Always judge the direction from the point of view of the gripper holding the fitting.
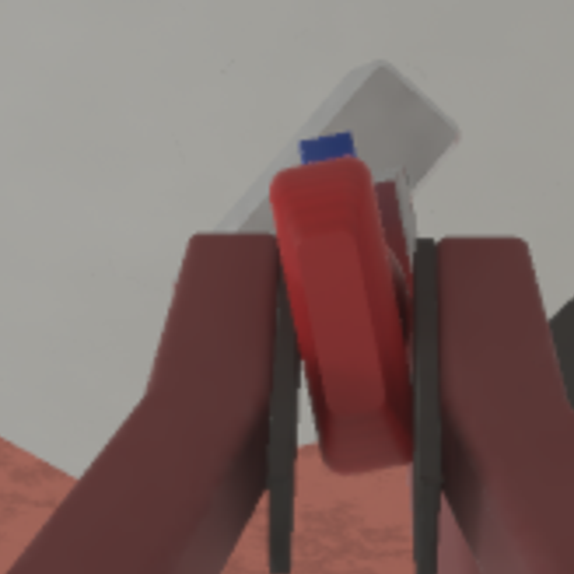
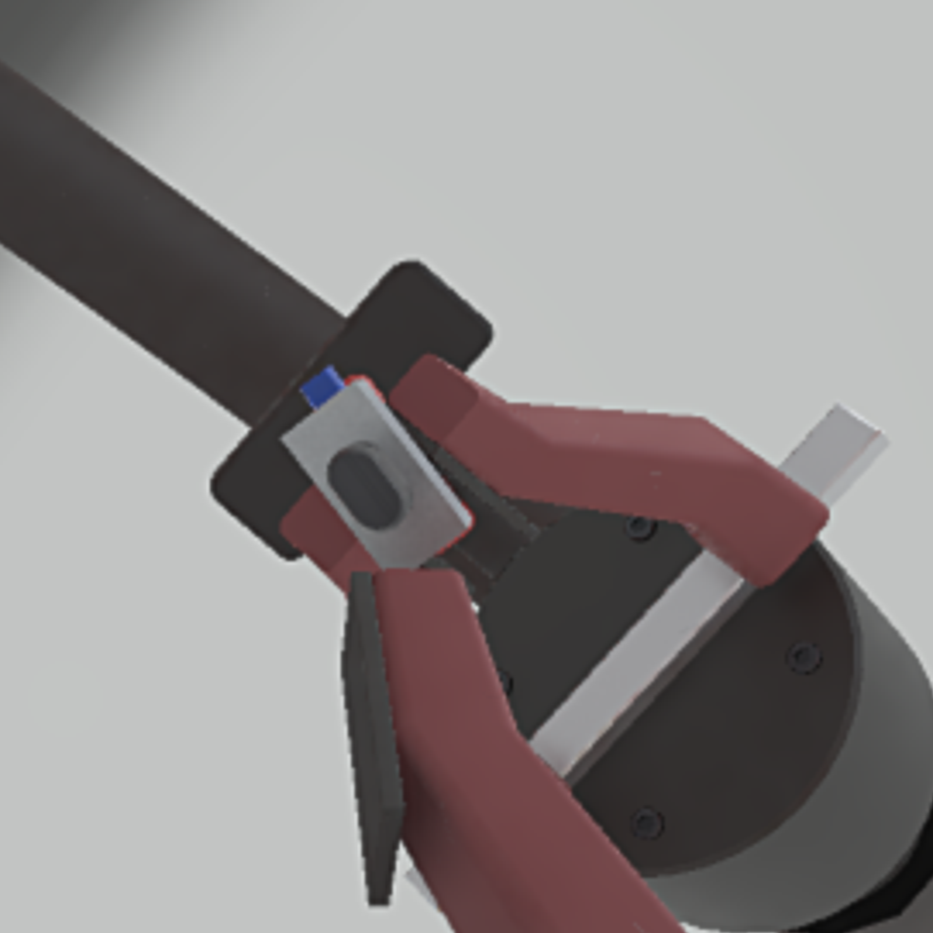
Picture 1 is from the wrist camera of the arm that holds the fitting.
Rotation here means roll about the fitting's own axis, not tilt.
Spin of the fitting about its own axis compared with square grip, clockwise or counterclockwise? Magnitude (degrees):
Counterclockwise, 12°
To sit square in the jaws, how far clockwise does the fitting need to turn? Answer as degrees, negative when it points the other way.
+12
